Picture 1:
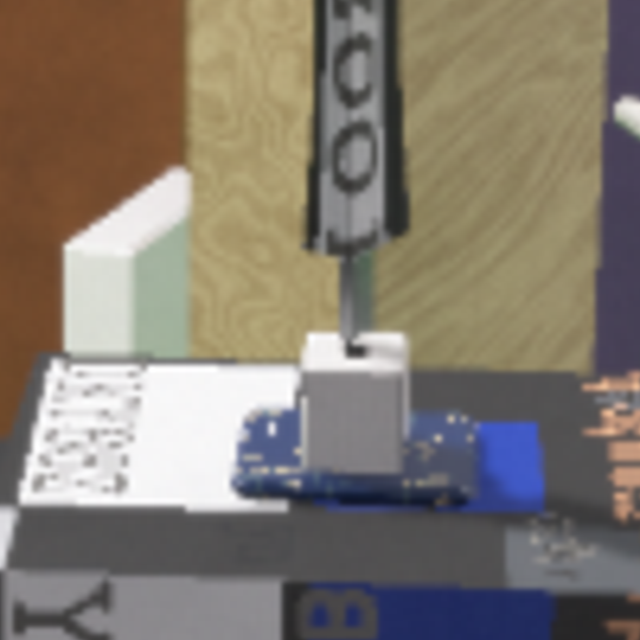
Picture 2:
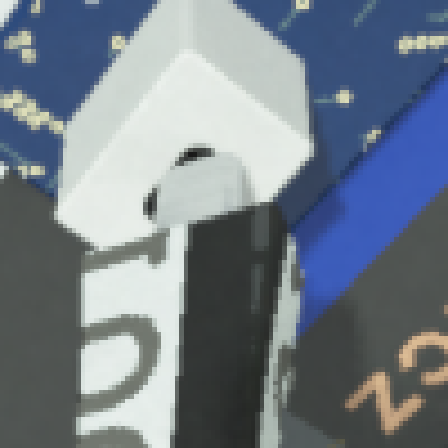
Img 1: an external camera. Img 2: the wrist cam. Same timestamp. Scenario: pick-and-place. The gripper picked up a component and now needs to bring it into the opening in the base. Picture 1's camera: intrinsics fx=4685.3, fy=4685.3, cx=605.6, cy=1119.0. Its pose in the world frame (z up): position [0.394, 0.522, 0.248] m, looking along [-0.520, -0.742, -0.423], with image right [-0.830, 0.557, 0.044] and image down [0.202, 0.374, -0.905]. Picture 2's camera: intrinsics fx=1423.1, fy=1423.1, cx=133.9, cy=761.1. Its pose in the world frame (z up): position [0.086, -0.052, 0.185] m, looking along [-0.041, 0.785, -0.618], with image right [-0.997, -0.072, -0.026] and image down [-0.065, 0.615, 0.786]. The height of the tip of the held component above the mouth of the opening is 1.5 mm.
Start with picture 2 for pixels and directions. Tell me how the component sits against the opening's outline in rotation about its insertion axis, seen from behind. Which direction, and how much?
Clockwise, 32 degrees
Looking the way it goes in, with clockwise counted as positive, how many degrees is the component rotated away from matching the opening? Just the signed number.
+32
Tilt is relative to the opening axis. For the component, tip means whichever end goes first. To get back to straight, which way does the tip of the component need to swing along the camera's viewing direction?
Away from the camera
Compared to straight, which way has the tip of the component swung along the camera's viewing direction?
Toward the camera
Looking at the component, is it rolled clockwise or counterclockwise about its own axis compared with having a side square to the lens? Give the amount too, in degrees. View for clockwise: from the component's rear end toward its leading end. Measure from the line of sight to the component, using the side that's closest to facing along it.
counterclockwise, 23 deg
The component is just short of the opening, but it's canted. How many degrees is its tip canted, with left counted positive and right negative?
-3°
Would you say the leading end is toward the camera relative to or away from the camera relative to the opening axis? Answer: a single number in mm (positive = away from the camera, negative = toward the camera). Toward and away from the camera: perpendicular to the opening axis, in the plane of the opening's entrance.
-2.0
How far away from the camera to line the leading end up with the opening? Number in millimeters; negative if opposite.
2.0
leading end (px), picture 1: (356, 334)
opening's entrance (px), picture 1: (355, 350)
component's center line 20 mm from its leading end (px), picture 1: (357, 186)
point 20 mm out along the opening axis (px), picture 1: (359, 199)
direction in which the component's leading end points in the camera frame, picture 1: [-0.03, 0.88, 0.48]
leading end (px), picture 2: (201, 172)
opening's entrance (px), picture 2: (181, 186)
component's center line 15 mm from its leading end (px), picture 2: (190, 290)
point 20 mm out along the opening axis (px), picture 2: (179, 336)
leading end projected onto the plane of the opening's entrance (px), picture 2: (201, 162)
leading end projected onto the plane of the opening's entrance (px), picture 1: (356, 345)
